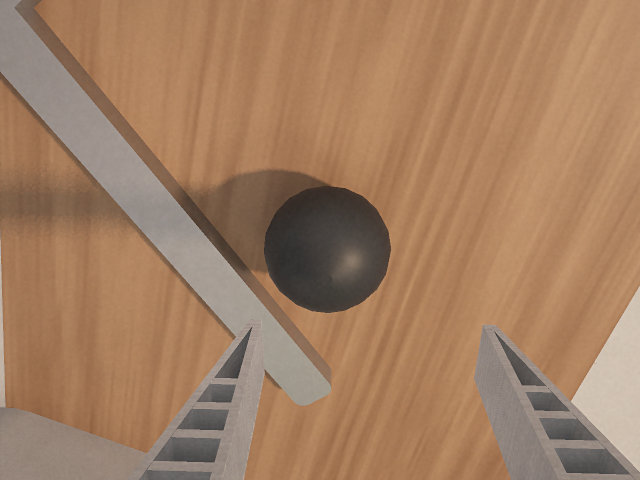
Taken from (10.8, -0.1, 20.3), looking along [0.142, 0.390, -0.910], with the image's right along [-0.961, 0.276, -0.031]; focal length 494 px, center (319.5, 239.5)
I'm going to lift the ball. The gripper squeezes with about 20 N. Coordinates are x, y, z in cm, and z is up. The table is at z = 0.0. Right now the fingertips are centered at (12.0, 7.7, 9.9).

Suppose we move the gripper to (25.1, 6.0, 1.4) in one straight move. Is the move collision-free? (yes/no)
yes
